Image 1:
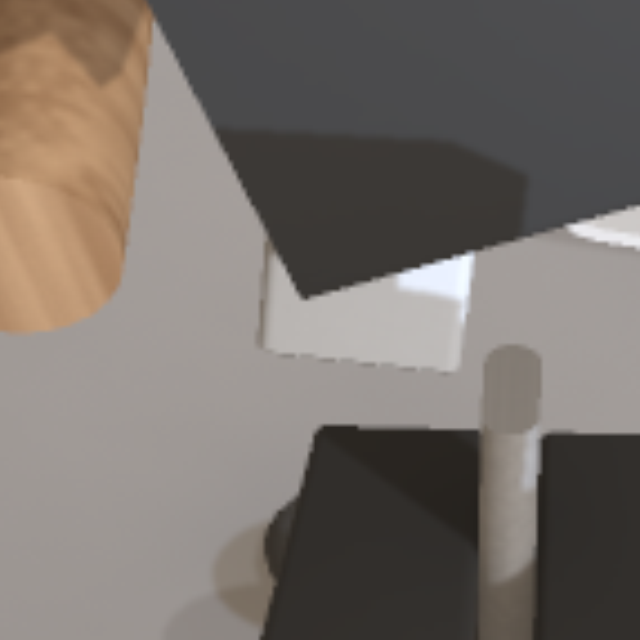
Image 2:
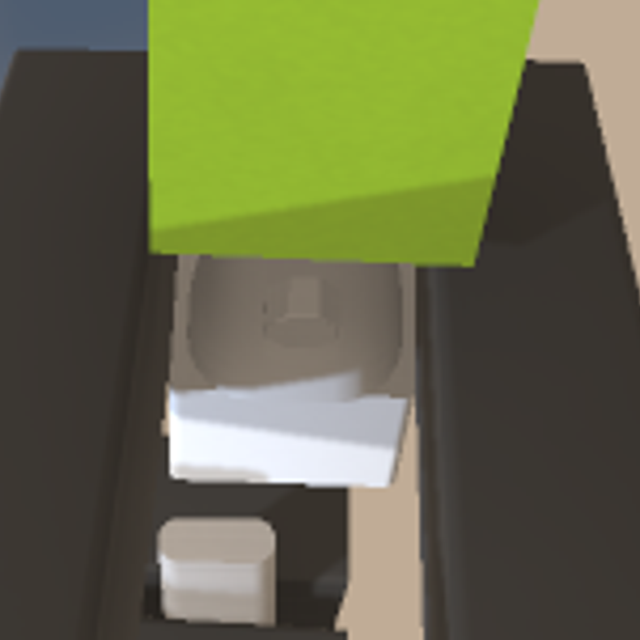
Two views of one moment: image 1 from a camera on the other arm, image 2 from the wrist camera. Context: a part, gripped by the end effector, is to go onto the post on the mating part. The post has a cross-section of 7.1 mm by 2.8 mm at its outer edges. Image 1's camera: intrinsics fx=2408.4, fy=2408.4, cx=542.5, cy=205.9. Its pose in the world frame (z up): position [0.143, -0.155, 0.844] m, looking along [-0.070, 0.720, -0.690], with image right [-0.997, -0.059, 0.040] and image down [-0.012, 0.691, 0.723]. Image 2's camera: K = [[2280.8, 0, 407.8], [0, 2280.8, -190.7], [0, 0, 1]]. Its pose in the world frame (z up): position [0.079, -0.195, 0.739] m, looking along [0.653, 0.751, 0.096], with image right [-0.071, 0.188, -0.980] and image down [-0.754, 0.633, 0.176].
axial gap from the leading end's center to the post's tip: 3 mm
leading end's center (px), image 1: [368, 287]
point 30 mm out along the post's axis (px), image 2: [205, 279]
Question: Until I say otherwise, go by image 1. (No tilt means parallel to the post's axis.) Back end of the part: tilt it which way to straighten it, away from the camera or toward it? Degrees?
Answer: Toward the camera, 2°
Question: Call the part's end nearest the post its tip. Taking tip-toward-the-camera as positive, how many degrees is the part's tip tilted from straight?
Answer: 2 degrees
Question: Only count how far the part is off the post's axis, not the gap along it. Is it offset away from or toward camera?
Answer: Away
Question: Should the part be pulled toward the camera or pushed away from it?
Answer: pulled
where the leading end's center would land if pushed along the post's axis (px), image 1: [369, 336]
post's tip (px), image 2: [216, 540]
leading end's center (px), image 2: [285, 410]
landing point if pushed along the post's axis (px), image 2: [284, 433]
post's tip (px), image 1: [511, 388]
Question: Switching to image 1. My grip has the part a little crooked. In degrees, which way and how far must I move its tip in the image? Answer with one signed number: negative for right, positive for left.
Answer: -6°
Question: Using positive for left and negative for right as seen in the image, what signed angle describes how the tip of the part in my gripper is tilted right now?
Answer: 6°
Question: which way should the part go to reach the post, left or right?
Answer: right
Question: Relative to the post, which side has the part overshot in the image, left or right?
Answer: Left
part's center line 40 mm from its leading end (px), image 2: [322, 83]
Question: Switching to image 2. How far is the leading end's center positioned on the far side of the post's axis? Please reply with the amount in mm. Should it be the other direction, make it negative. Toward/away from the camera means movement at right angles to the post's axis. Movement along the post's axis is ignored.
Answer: 7
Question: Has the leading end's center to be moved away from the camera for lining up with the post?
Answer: no
